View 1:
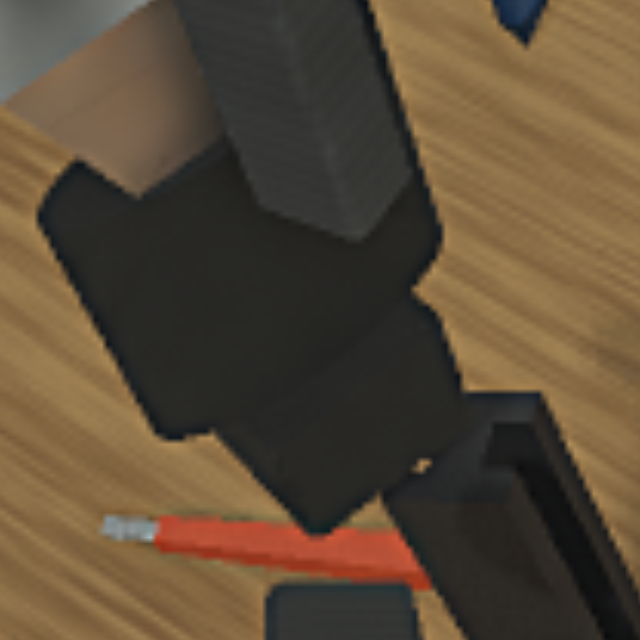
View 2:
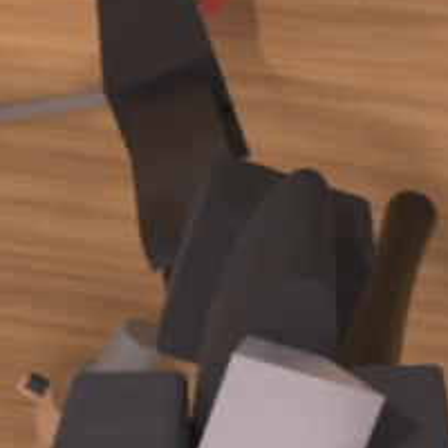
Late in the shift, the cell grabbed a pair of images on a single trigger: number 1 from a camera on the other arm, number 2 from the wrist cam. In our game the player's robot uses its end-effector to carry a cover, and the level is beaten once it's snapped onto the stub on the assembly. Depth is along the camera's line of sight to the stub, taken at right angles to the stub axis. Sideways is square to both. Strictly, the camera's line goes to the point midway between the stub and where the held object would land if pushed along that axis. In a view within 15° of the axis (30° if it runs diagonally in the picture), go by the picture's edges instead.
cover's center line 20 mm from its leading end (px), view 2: [262, 327]
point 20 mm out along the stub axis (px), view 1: [383, 305]
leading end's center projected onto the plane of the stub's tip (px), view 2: [258, 219]
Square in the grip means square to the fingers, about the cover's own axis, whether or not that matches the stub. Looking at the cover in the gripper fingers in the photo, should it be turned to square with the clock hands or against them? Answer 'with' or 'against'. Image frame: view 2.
against
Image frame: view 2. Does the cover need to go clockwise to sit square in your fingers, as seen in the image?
No
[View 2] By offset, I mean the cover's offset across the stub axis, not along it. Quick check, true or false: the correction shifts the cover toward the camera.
False
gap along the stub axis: 9.2 mm
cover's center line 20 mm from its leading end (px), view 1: [279, 281]
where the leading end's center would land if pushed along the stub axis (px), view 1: [376, 482]
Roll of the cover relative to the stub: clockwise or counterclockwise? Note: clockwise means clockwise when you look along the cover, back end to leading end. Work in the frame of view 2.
clockwise
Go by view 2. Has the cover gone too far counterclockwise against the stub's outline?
No
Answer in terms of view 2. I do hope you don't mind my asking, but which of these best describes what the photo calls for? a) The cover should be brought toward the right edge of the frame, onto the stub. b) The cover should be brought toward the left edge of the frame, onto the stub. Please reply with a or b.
b
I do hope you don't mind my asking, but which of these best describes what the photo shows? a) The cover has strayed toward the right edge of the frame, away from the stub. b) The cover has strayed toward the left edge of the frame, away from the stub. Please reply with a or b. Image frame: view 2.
a
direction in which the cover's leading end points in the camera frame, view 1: [0.26, 0.58, 0.77]
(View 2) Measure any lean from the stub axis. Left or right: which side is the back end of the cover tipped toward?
Left
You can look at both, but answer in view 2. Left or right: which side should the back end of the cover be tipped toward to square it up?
Right
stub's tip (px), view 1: [460, 445]
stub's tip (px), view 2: [212, 273]
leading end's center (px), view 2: [268, 248]
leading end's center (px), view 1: [340, 422]
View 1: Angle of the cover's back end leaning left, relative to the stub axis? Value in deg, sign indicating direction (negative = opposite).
-5
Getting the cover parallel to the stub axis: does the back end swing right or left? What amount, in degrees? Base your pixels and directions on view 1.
5 degrees left
